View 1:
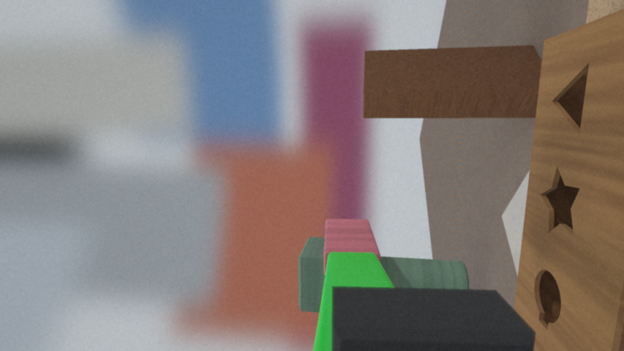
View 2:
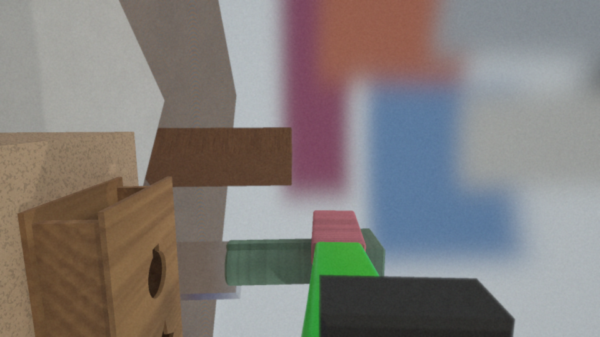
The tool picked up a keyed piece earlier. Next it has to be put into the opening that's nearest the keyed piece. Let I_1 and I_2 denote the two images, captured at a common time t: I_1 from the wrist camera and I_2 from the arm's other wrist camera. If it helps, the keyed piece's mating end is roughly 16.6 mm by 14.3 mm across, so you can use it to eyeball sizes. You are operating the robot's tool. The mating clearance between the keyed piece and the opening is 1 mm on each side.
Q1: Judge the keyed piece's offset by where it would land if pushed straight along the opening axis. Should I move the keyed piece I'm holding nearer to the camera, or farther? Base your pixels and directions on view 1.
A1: I should move it nearer.
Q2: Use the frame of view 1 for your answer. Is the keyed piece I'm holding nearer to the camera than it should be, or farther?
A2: It's farther than it should be.
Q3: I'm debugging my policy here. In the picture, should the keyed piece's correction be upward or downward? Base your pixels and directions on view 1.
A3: Downward
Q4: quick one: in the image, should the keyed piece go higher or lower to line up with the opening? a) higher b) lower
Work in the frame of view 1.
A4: b
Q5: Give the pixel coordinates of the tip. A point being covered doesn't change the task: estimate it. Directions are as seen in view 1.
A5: [463, 282]
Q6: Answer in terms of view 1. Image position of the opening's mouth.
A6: [546, 295]
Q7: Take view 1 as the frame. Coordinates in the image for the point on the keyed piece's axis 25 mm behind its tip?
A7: [390, 277]
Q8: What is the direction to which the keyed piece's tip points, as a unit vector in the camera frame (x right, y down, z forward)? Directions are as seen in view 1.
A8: [0.99, 0.02, -0.15]
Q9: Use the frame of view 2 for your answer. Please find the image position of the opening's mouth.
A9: [157, 274]
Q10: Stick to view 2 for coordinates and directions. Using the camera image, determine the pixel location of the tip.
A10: [227, 265]
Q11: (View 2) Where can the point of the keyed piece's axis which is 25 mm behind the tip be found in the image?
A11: [294, 264]
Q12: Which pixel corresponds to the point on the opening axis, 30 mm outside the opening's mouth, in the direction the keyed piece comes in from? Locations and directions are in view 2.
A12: [242, 272]
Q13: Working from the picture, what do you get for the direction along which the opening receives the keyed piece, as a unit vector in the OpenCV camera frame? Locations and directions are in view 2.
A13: [-1.00, 0.01, -0.04]
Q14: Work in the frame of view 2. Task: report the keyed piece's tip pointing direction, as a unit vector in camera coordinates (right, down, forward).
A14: [-1.00, 0.01, -0.04]
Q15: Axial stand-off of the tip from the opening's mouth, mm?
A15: 24 mm
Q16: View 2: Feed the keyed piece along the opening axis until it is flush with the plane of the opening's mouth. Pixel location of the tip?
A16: [163, 267]
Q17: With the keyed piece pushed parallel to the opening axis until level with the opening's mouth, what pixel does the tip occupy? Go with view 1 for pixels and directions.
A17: [538, 287]
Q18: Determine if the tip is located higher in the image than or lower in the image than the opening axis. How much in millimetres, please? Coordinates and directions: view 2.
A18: 2 mm higher
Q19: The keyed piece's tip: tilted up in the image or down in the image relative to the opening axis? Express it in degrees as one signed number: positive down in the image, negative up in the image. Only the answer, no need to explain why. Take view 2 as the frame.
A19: 0
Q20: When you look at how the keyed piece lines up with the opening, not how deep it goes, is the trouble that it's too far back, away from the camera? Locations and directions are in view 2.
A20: Yes
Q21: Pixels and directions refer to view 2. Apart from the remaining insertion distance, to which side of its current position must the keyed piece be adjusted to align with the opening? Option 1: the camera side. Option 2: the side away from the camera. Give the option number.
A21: 1
